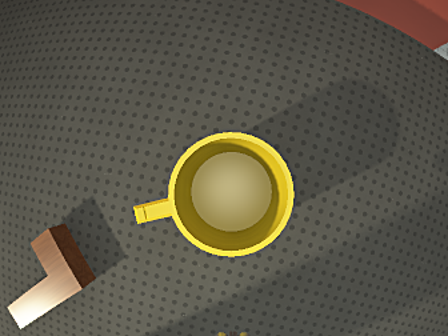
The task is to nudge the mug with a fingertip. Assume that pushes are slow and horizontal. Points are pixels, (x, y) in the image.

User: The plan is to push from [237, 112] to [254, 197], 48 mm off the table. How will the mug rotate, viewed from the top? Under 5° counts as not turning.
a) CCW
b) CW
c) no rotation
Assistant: b
